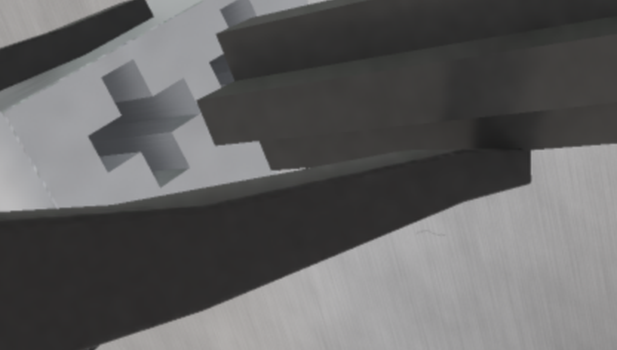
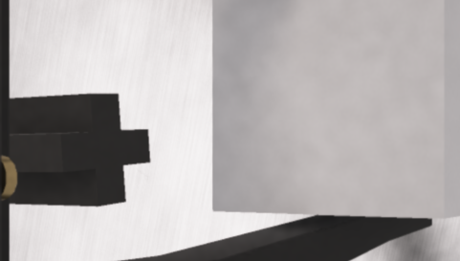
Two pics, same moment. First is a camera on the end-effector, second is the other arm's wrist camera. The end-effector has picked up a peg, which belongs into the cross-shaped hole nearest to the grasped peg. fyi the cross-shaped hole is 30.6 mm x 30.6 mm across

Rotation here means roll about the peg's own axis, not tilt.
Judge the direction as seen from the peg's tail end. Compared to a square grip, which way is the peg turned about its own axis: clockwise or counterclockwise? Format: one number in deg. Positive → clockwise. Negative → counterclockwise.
-24
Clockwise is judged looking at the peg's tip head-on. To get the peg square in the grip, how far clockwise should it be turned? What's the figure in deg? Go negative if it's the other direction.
-24
